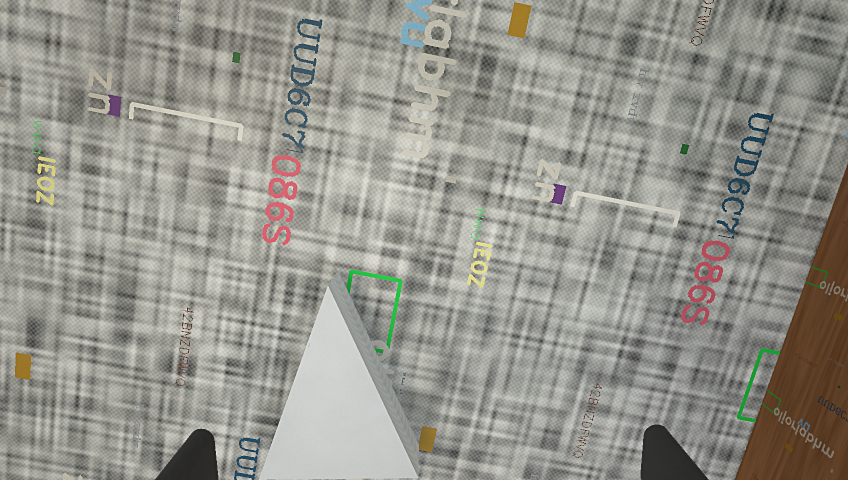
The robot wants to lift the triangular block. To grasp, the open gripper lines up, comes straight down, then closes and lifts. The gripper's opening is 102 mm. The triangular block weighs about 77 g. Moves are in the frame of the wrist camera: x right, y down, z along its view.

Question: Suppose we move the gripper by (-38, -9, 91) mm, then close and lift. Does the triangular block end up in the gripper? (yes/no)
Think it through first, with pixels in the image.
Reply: Open fingertips: (215, 343) and (456, 340)
Their height above the table: 30 mm
Way in: clear.
Between the pads: nothing. They close 4 mm short of it.
Answer: no

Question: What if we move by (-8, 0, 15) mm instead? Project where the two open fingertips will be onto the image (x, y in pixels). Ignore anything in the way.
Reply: (212, 432) and (587, 428)

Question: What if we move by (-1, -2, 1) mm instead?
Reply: (218, 444) and (634, 441)
